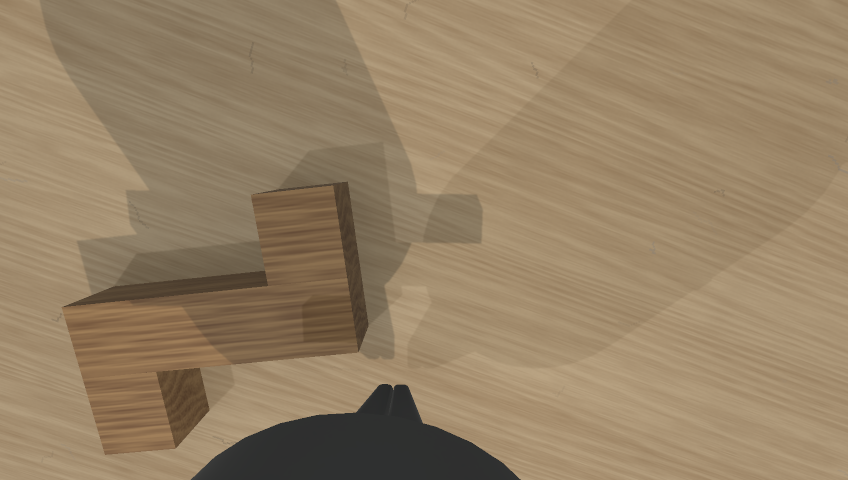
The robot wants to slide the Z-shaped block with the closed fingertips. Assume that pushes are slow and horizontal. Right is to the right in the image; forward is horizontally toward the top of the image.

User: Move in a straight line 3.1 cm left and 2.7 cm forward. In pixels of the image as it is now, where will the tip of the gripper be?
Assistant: (279, 310)

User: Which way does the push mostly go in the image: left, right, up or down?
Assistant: left

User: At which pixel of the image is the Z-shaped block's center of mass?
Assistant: (227, 317)

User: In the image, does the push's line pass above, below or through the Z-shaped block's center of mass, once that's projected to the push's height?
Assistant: Above it

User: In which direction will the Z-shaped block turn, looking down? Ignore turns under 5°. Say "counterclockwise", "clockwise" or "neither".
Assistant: counterclockwise
